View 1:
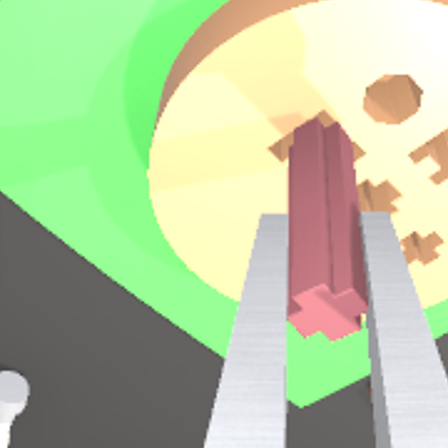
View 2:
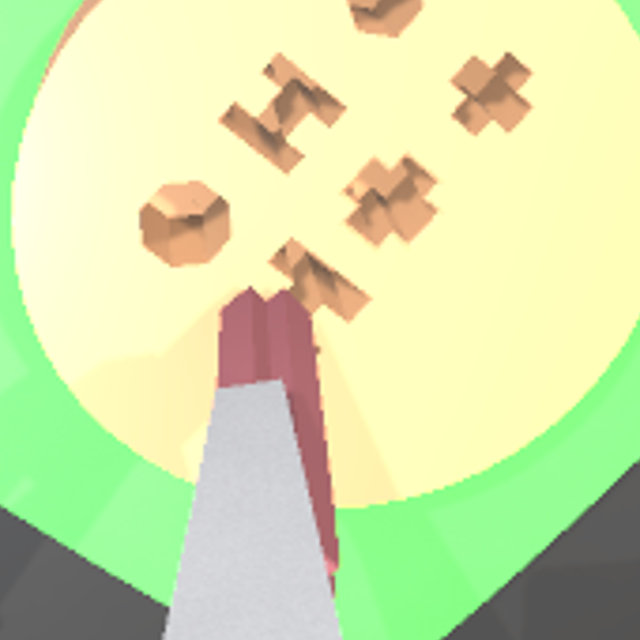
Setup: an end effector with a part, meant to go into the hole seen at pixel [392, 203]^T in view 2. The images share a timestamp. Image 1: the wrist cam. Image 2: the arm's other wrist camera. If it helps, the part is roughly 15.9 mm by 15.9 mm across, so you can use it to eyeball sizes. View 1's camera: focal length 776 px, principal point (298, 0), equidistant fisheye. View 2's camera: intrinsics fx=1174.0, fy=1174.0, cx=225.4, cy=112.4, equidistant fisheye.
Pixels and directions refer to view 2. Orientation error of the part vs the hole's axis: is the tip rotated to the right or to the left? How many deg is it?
5° right

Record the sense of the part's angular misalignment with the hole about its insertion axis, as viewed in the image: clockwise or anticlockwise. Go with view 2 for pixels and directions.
clockwise

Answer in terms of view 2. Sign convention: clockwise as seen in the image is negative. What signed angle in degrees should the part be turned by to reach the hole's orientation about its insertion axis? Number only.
8

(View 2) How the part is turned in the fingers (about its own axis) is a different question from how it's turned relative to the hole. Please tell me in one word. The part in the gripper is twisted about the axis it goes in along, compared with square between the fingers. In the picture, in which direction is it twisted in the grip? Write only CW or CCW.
CCW

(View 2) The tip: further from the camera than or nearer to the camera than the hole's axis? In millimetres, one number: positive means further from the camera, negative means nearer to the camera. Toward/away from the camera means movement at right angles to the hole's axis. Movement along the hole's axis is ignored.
12.3
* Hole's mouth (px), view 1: (371, 203)
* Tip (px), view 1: (320, 143)
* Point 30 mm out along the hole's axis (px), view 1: (385, 273)
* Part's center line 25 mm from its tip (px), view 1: (322, 195)
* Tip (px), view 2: (264, 324)
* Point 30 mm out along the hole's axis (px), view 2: (429, 273)
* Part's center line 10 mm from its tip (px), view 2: (265, 354)
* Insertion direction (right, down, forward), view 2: [-0.06, -0.30, 0.95]
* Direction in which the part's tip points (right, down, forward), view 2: [0.00, -0.36, 0.93]
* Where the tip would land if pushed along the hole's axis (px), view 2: (261, 312)
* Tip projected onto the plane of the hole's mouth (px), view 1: (318, 133)
